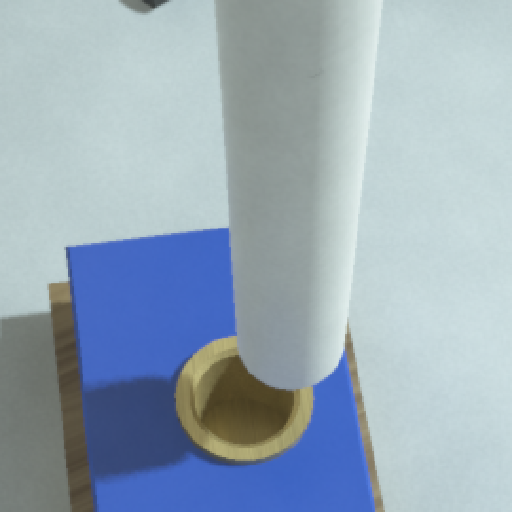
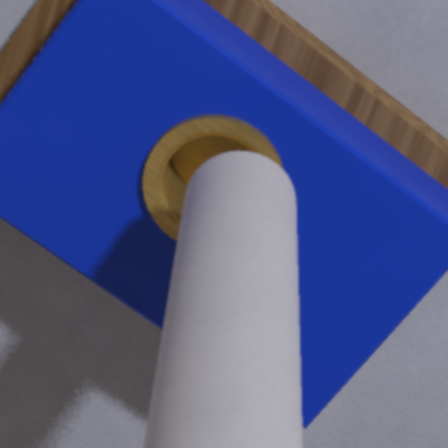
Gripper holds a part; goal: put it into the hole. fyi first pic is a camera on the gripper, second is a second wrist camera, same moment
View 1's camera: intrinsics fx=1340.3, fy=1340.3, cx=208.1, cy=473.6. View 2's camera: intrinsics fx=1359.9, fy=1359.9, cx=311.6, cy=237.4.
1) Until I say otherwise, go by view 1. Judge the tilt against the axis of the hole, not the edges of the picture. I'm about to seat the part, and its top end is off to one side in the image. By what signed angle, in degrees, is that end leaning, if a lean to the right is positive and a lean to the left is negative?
-2°
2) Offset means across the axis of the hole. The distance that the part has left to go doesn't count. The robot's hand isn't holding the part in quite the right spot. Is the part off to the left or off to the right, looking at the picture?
It's off to the right.
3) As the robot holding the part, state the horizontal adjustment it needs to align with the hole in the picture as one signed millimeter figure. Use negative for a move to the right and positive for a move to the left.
+6.2 mm
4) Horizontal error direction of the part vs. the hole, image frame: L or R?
R
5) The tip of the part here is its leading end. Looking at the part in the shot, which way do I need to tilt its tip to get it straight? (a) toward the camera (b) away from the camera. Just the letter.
a
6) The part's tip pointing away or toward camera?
away
